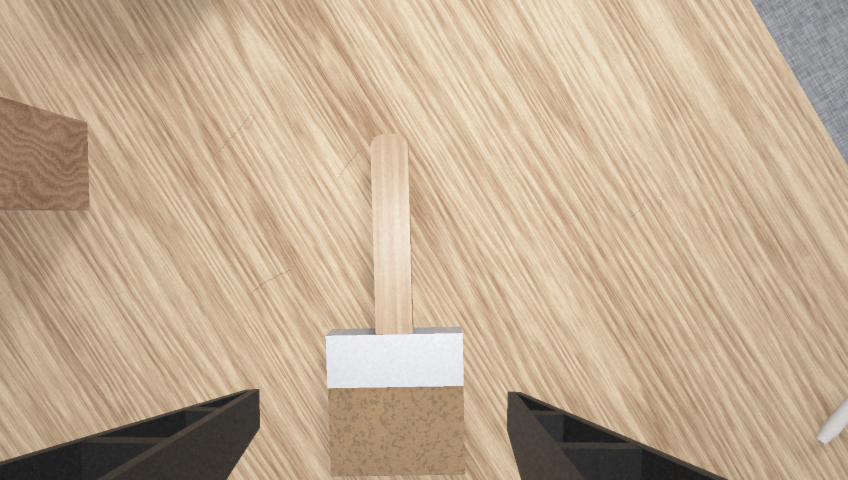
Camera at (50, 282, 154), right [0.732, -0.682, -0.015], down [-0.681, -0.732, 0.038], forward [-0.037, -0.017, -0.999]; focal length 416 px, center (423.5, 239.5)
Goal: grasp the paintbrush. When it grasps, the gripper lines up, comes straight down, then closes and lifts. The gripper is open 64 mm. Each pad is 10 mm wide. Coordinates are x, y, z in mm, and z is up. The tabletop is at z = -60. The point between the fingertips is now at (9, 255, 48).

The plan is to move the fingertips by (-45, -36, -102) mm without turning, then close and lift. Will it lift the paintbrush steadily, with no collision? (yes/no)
no

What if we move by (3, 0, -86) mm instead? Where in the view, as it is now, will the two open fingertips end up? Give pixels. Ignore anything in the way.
(339, 323) and (477, 324)

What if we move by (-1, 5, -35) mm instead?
(288, 355) and (475, 357)

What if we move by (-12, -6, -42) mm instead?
(294, 390) and (471, 392)

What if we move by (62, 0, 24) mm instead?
(437, 250) and (766, 252)

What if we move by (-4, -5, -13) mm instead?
(280, 411) and (501, 414)

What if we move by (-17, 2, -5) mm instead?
(217, 435) and (451, 438)
